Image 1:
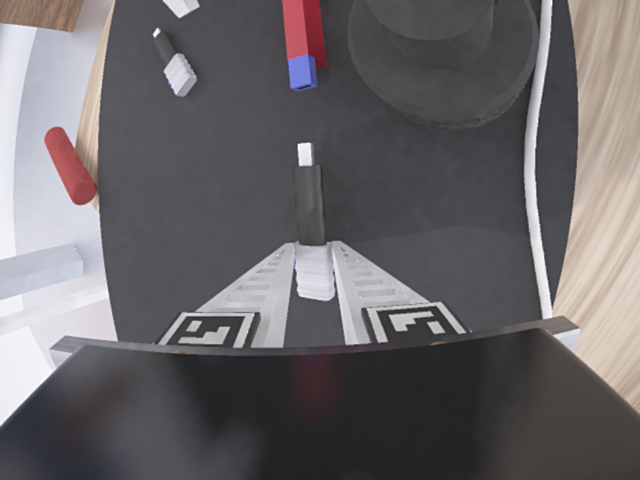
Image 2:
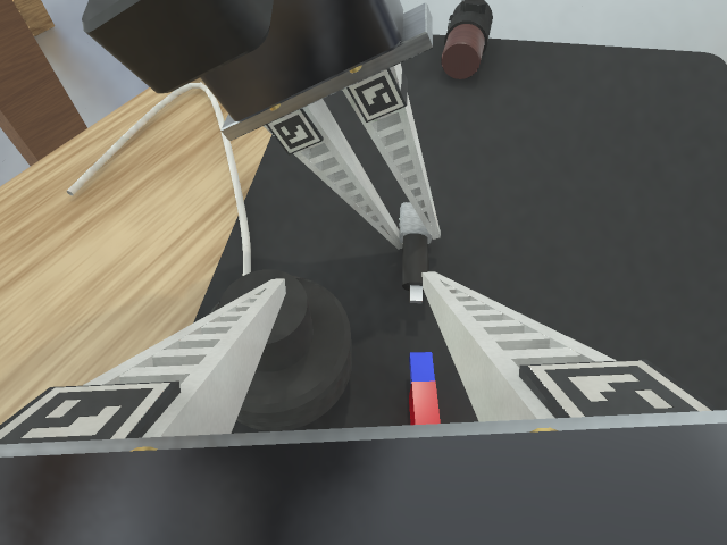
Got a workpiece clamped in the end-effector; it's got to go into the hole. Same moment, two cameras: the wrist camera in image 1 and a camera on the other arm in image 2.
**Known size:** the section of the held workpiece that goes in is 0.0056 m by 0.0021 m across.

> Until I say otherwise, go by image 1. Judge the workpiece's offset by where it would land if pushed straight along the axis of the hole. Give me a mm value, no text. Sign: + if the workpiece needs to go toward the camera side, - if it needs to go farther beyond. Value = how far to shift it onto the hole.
-3.5
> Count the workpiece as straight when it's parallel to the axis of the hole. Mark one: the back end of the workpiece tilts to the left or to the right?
left
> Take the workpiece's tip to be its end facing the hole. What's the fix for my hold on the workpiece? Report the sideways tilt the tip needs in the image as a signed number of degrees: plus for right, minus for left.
-2°
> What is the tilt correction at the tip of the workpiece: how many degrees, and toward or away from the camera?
7° away from the camera
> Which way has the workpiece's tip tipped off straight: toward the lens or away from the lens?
Toward the lens, by 7°.
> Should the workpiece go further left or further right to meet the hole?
right
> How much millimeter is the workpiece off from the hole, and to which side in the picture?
1.8 mm to the left
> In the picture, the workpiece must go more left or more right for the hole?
More right
